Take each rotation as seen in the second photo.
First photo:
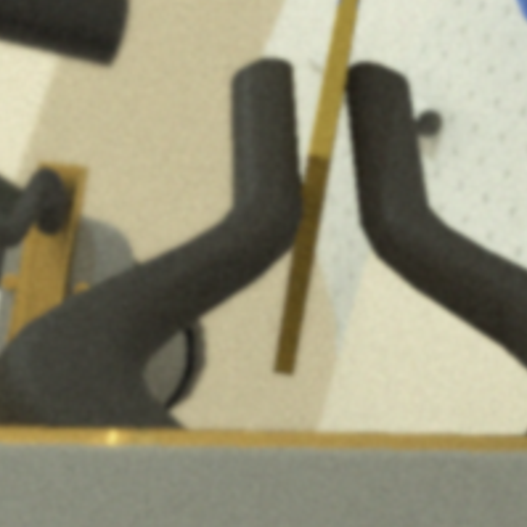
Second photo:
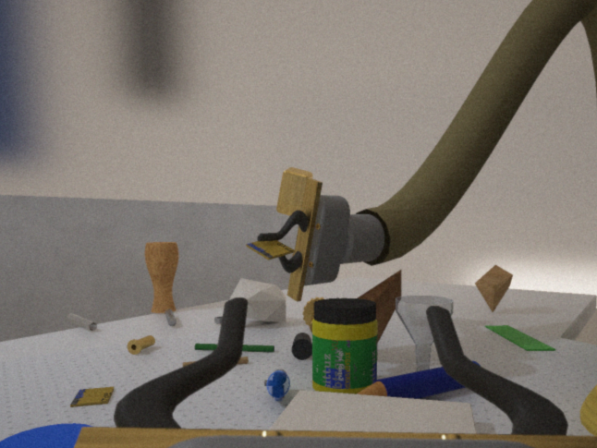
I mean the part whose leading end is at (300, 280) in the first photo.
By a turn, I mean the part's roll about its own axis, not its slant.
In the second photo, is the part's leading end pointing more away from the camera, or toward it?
toward
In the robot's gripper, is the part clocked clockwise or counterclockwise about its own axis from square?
counterclockwise
